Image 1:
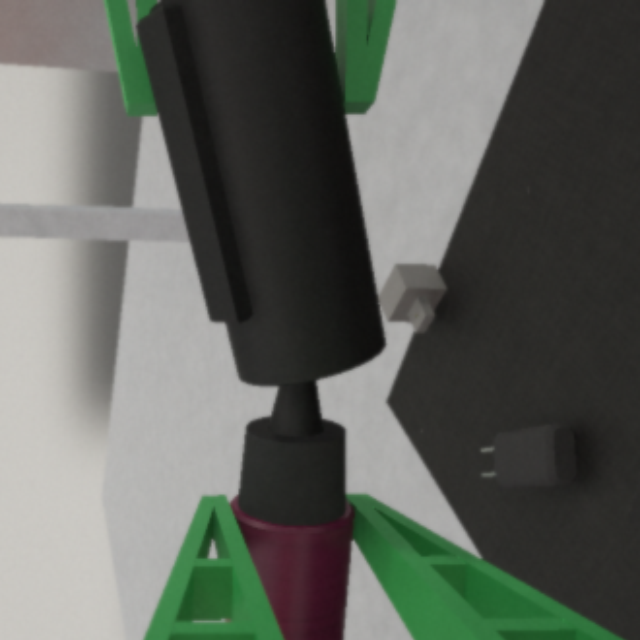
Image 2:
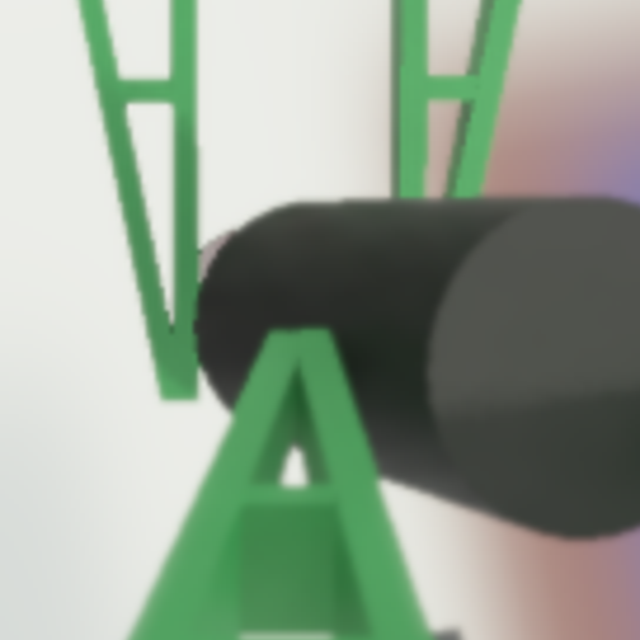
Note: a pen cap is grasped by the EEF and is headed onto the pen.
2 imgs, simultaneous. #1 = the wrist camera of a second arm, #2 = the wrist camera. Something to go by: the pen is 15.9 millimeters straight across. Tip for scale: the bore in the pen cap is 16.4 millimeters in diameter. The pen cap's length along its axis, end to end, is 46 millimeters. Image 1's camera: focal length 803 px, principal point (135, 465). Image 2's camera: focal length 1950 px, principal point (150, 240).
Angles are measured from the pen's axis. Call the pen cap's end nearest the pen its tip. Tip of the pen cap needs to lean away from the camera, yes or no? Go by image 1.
No
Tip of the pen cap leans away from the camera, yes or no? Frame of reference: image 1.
Yes
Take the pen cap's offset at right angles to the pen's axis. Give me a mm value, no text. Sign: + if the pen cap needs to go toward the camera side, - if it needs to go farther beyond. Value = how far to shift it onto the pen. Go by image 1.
-3
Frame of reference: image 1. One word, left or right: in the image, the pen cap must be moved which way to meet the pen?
left
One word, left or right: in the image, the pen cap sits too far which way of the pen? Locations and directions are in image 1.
right
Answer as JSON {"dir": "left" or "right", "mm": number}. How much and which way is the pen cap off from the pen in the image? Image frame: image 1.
{"dir": "right", "mm": 2}
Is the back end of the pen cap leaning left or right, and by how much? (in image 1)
Left, 15°
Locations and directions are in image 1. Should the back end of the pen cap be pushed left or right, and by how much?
Right, 15°
